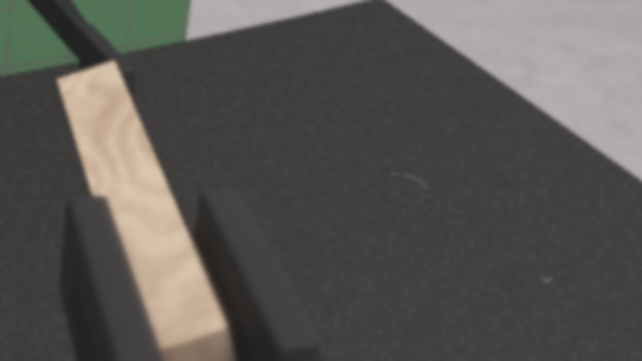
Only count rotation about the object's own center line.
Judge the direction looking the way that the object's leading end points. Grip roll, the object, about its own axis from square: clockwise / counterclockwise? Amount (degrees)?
19° counterclockwise

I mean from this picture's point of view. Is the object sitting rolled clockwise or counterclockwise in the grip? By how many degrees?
19° counterclockwise

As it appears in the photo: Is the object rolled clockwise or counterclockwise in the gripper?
Counterclockwise
